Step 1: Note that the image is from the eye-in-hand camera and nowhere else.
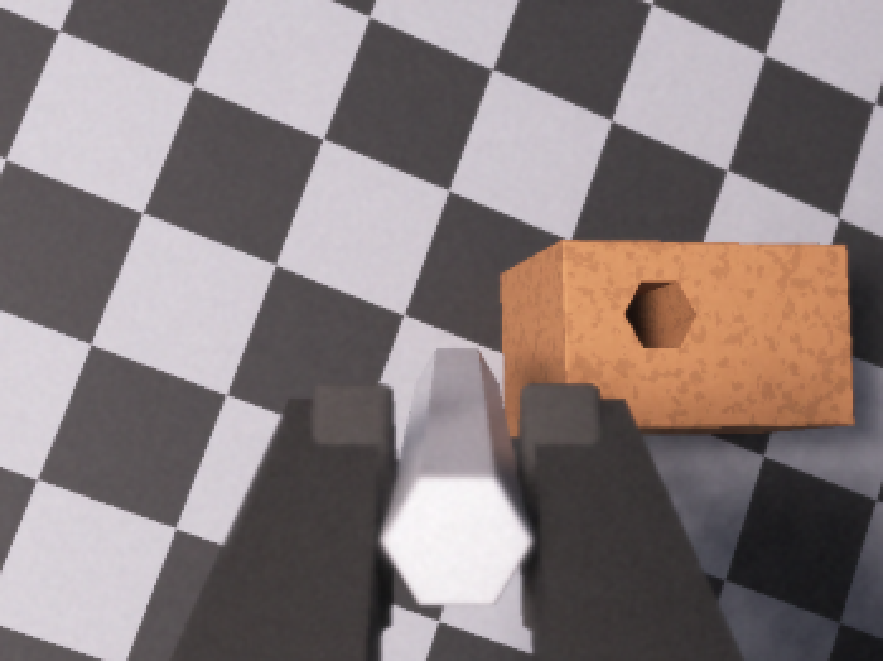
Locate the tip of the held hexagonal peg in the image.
(457, 383)

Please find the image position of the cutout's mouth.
(660, 314)

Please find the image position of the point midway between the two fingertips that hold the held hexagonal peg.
(457, 424)

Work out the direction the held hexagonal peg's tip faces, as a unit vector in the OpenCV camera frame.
[0.00, -0.11, 0.99]

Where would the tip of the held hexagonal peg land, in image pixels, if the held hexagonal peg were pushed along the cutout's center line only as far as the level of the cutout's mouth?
(437, 389)

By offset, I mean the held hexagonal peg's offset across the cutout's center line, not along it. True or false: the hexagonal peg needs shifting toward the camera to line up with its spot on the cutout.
False

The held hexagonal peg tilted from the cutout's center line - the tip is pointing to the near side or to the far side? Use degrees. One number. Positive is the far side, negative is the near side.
15.9

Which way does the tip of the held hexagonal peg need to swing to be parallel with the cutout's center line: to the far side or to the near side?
near side

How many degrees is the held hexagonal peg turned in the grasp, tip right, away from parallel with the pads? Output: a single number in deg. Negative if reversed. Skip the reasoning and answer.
0.0

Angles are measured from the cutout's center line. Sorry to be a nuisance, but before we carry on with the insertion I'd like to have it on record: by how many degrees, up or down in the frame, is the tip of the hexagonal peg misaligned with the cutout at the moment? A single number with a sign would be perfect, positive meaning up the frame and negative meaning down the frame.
+7.0°

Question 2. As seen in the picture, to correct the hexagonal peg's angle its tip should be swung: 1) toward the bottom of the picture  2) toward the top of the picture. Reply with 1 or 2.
1

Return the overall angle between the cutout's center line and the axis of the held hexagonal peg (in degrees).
17.4 degrees
